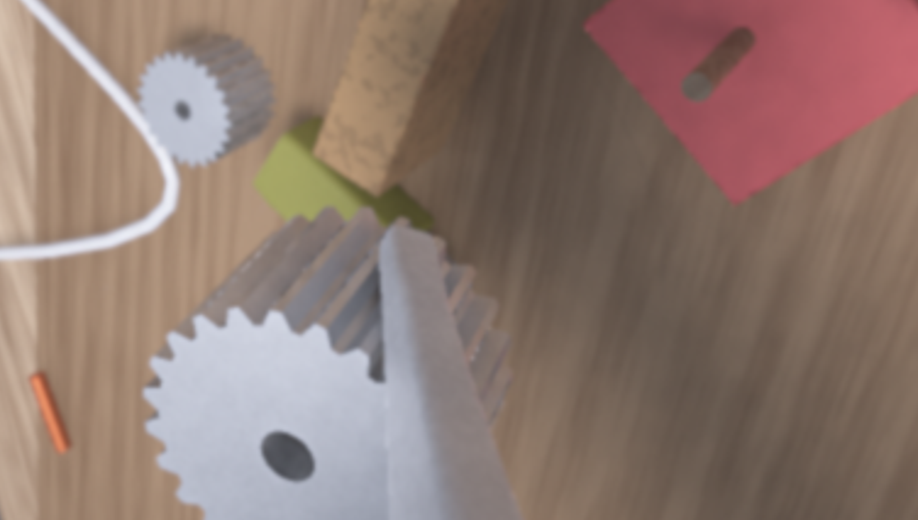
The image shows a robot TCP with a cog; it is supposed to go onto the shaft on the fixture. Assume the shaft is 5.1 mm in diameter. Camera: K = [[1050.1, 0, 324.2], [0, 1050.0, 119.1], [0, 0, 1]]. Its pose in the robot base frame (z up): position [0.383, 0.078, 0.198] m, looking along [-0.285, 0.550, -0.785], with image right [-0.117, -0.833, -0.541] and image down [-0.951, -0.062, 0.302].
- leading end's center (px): [371, 336]
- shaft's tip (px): [696, 87]
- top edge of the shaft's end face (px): [698, 73]
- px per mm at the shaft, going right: 6.2
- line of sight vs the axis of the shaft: 22°
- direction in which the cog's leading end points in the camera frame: [0.41, -0.37, 0.83]
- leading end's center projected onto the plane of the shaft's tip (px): [636, 94]
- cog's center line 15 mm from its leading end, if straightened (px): [291, 409]
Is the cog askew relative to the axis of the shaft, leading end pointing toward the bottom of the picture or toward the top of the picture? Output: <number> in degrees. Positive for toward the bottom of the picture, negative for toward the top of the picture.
-2
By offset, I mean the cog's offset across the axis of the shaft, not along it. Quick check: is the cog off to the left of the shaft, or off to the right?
It's off to the left.
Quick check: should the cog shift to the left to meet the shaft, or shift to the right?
It should shift to the right.
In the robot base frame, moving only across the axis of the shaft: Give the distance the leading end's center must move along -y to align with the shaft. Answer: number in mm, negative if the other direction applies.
10
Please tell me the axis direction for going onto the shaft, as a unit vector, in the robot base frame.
[0.00, 0.00, -1.00]
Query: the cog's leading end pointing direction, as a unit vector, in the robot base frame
[0.06, 0.14, -0.99]
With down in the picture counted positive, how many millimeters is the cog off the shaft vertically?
3 mm
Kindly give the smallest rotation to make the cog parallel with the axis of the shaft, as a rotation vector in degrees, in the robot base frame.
[-8, 4, 0]
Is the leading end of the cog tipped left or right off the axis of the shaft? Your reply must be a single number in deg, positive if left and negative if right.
8
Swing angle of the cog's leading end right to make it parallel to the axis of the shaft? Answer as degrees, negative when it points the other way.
8
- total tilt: 9°
